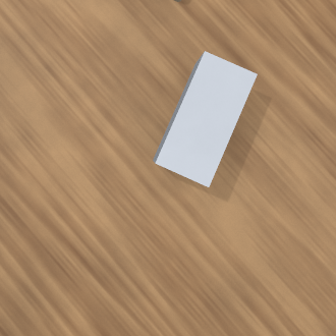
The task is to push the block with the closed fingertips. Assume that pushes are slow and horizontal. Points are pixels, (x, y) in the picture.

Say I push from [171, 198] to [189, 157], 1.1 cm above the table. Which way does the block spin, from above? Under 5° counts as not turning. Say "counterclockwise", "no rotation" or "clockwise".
no rotation
